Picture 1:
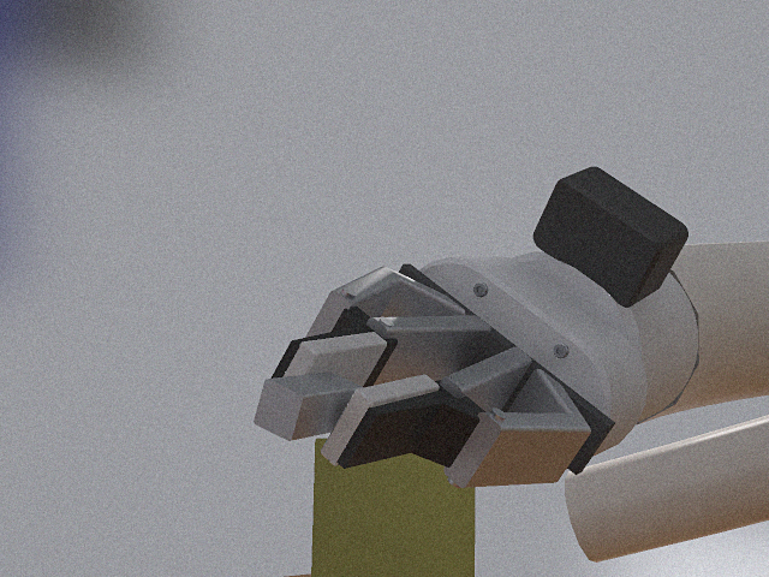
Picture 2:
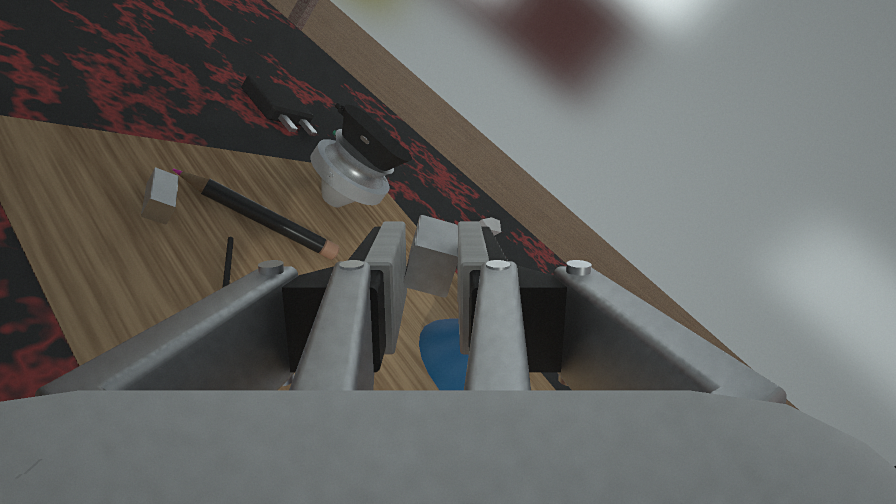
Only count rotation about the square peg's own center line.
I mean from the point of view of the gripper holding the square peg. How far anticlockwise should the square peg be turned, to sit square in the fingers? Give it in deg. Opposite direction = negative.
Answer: 16

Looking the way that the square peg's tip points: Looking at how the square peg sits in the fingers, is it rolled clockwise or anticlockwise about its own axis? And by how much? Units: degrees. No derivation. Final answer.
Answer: Clockwise, 16 degrees

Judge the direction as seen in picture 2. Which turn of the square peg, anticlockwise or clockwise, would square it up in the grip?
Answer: Anticlockwise

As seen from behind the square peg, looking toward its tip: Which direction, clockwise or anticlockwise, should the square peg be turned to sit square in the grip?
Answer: Anticlockwise
